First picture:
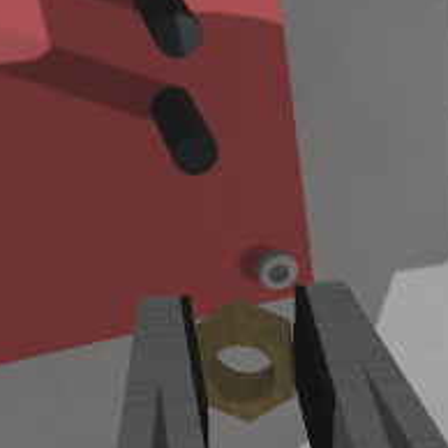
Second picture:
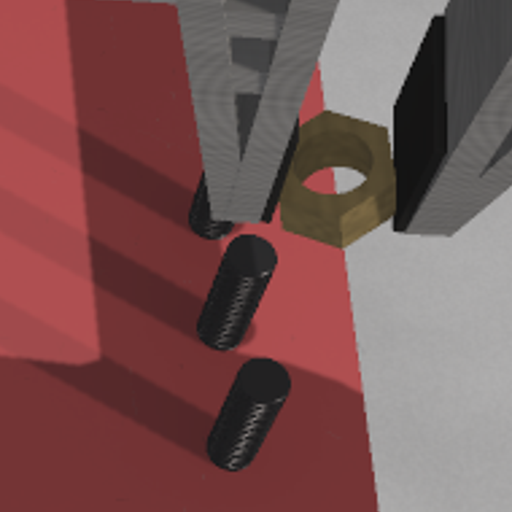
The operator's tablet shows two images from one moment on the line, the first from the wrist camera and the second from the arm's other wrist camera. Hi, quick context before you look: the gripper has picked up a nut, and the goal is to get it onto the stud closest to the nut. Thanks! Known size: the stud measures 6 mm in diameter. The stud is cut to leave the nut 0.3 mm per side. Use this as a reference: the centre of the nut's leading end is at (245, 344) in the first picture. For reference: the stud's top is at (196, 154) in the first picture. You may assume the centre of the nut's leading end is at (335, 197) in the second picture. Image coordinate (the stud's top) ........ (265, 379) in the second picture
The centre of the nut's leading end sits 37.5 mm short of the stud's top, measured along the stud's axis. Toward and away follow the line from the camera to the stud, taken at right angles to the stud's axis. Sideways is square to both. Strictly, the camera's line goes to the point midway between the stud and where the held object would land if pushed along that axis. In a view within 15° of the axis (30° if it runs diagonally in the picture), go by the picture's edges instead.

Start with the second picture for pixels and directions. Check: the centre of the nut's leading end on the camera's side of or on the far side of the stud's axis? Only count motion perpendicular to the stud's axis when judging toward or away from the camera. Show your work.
The second picture: leading end at (335, 197), stud at (265, 379)
The first picture: leading end at (245, 344), stud at (196, 154)
Let g be the gap along the axis, d the offset away from the second picture's camera, and s the offset to the right in the second picture
s ≈ -1.5 mm
In the second picture it looks 16.6 mm out along the axis: 0.55 g + 0.84 d + 0.01 s = 16.6
In the first picture it looks 19.1 mm out along the axis: 0.45 g - 0.64 d + 0.62 s = 19.1
Solving: g = 37.6 mm, d = -4.8 mm
=> camera's side
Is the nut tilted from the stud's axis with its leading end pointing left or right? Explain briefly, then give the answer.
Leading end at (335, 197)
10 mm back along its center line: (330, 125)
If it were straight, that would be at (370, 124)
The difference has a component of 35.6 px left
At about 12.5 px/mm, that's 35.6 / 12.5 = 2.8 mm
Its back end leans asin(2.8 / 10) = 16° that way, so its leading end points right
=> right
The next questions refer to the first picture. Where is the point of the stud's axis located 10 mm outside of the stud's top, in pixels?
(214, 189)
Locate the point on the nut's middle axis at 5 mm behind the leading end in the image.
(241, 374)
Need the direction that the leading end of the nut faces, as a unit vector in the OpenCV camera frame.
[0.11, -0.32, 0.94]
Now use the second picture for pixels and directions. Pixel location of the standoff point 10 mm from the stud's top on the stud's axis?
(289, 331)
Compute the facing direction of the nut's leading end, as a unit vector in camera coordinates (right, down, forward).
[0.19, 0.48, 0.86]
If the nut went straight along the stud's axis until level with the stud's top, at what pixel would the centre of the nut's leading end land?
(235, 406)
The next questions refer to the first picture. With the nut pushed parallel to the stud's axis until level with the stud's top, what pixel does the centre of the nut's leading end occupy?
(173, 185)
